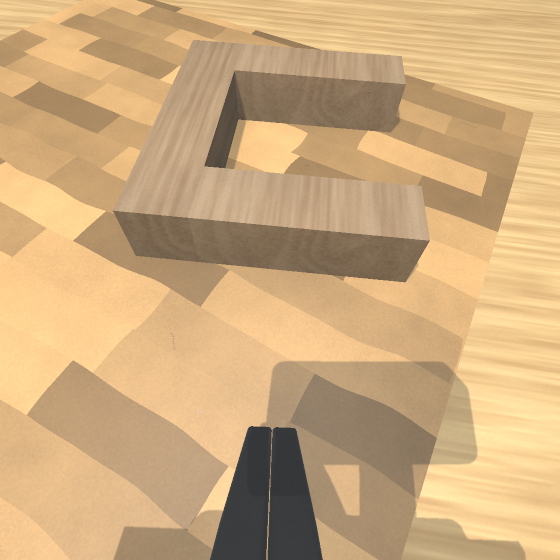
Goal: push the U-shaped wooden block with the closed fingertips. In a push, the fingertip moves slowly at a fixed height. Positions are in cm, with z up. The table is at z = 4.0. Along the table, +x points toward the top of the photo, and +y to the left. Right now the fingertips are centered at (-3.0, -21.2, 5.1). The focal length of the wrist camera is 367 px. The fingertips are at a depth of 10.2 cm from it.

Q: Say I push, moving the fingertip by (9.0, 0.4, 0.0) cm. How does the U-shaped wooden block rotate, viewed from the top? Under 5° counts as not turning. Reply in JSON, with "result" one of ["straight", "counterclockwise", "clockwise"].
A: {"result": "straight"}
